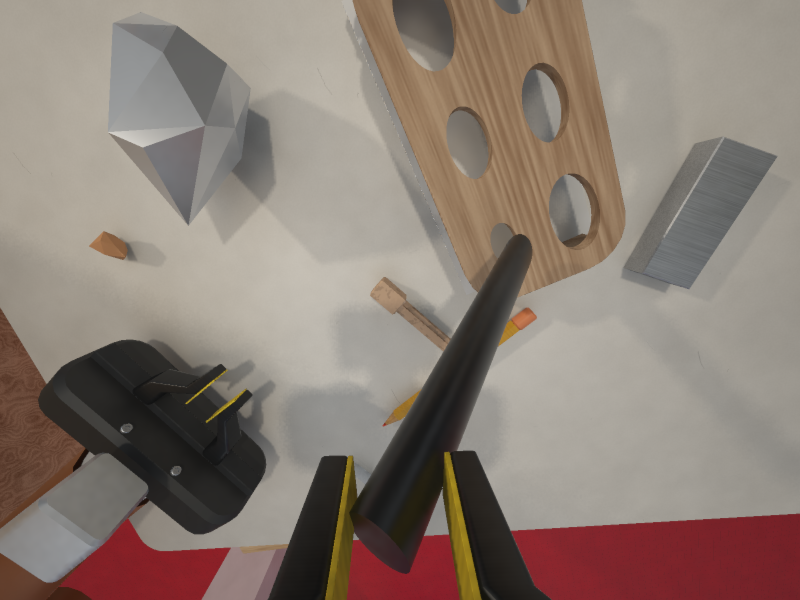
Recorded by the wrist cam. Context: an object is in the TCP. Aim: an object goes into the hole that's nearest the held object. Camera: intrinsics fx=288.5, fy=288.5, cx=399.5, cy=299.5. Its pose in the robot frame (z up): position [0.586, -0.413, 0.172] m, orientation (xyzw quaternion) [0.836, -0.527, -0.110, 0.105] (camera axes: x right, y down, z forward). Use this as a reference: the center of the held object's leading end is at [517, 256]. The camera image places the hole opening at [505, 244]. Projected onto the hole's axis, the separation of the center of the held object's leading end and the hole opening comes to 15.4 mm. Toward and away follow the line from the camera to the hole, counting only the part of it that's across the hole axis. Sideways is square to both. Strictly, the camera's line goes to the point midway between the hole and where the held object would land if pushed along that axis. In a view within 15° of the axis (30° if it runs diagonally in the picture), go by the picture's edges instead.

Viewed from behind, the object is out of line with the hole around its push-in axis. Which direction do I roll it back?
Counterclockwise
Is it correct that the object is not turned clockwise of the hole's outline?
No
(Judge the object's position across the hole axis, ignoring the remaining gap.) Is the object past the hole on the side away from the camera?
Yes
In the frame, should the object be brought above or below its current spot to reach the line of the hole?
Above
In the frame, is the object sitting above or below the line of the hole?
Below
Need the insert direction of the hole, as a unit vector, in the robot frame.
[0.05, 0.06, -1.00]
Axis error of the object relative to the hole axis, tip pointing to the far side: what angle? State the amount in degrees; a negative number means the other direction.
+18
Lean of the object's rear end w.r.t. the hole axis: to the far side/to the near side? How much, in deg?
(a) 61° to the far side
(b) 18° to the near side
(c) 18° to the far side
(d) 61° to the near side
b
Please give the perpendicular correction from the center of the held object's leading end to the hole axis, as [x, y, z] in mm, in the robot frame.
[1.8, 1.6, 0.2]
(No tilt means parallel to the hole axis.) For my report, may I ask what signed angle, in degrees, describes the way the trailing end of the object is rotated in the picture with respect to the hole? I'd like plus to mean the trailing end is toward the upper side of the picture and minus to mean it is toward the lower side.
-26°
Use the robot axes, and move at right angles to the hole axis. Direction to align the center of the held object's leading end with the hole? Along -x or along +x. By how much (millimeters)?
+x, 1.8 mm
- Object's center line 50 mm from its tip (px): [481, 329]
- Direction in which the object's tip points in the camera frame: [0.49, -0.52, 0.70]
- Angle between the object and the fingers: 34°
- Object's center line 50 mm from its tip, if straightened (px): [586, 300]
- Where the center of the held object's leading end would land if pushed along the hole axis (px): [505, 249]
